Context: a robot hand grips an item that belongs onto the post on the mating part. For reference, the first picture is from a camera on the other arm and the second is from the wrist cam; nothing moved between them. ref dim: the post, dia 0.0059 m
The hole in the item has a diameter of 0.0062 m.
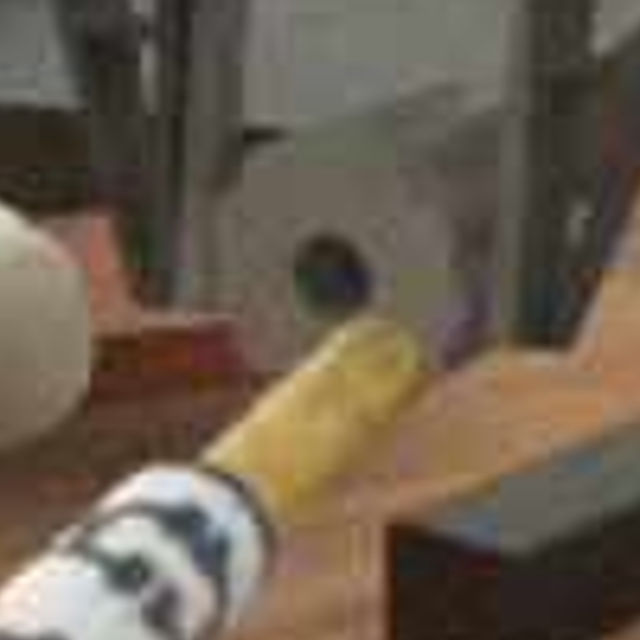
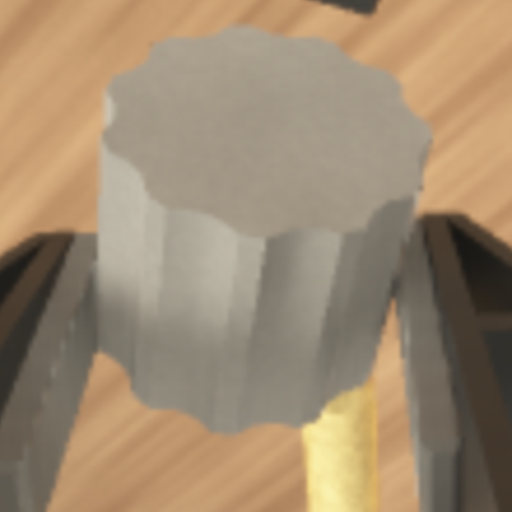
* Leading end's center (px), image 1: (331, 278)
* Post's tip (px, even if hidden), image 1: (382, 354)
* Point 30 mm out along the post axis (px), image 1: (505, 236)
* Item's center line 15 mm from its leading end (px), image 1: (435, 222)
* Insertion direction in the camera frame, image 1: [-0.20, 0.36, -0.91]
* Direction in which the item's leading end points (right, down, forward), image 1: [-0.39, 0.35, -0.85]
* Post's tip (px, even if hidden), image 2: (335, 372)
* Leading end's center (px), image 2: (239, 315)
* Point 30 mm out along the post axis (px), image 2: (314, 37)
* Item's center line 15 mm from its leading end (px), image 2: (265, 151)
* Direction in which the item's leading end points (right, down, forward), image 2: [-0.15, 0.76, 0.63]
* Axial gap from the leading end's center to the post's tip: 8.7 mm
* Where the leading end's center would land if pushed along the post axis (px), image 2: (250, 397)
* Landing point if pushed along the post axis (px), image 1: (288, 315)
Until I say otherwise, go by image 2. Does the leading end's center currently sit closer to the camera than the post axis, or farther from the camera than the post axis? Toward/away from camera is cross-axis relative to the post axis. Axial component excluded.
Closer
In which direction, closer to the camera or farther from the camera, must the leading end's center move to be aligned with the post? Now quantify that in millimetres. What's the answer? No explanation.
Farther, 1.5 mm
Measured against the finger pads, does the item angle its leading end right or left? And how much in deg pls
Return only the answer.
Left, 11 deg
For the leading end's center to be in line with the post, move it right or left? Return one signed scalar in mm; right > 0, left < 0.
6.5
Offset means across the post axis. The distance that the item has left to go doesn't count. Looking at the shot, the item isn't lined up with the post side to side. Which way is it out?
Left
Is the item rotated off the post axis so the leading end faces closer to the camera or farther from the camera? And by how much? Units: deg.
Farther, 2 deg
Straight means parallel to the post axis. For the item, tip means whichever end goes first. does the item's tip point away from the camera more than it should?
yes
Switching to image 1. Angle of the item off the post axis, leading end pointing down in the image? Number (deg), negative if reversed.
1
